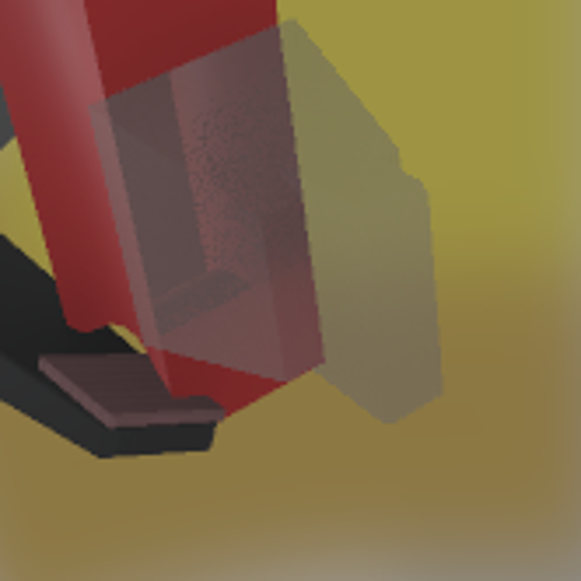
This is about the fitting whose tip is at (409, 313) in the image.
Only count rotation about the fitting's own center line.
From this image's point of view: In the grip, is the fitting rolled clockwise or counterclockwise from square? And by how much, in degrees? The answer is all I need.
28 deg counterclockwise
